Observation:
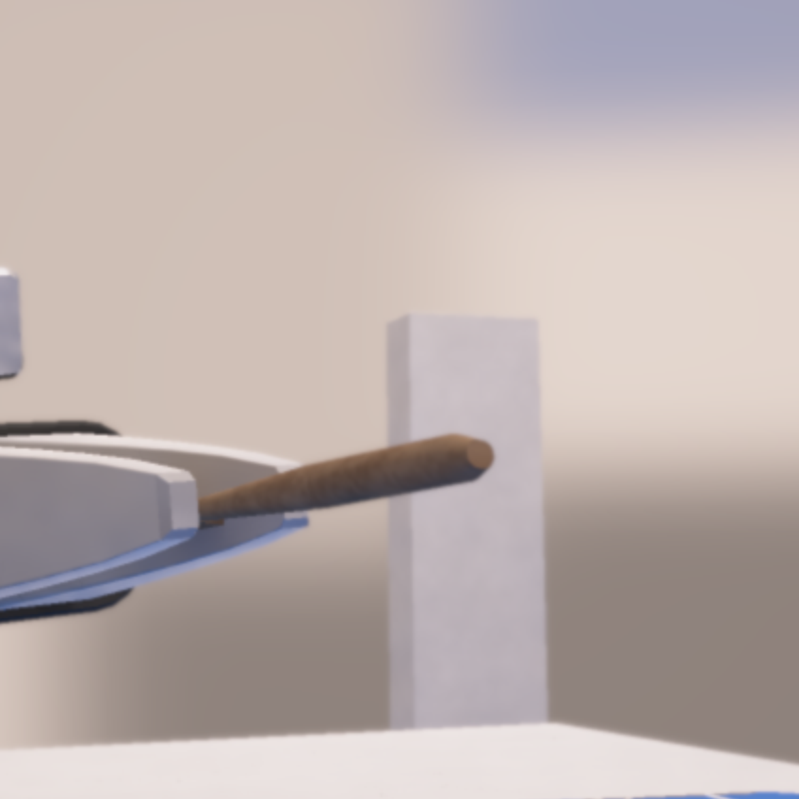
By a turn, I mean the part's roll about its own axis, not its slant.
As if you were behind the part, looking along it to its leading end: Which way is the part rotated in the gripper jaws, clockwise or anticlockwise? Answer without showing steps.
anticlockwise
